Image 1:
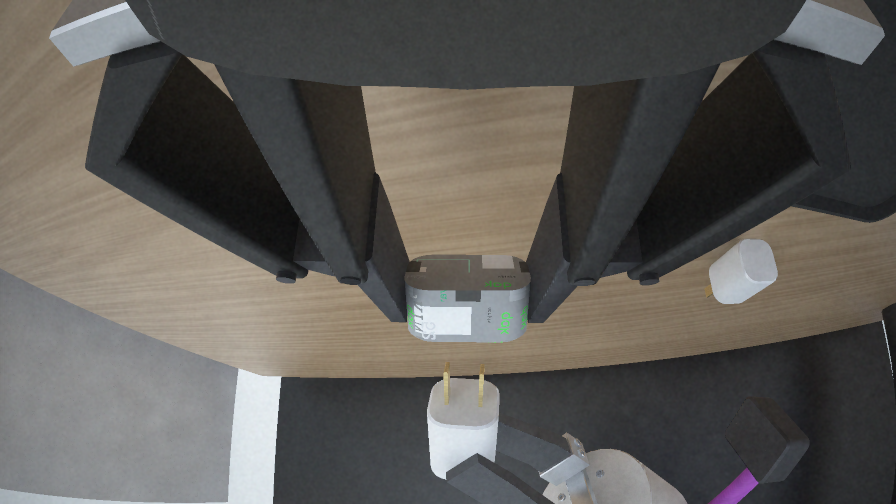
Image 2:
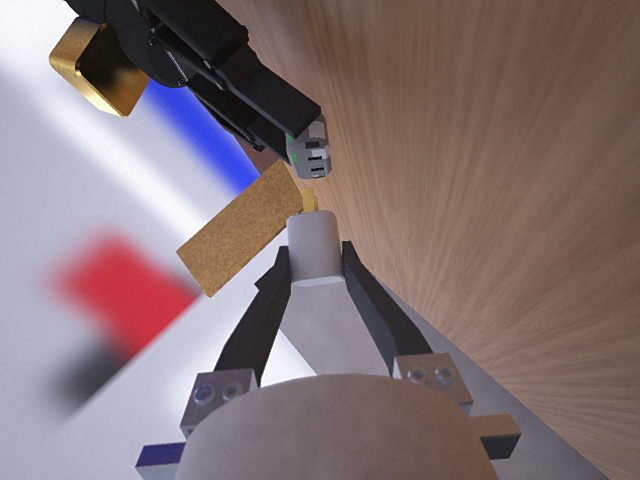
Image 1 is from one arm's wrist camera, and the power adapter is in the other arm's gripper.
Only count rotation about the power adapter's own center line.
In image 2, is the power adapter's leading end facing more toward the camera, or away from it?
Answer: away
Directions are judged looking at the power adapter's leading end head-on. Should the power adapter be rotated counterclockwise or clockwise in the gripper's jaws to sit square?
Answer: counterclockwise
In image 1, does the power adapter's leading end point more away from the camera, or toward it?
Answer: toward
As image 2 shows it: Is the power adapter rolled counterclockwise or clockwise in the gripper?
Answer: counterclockwise
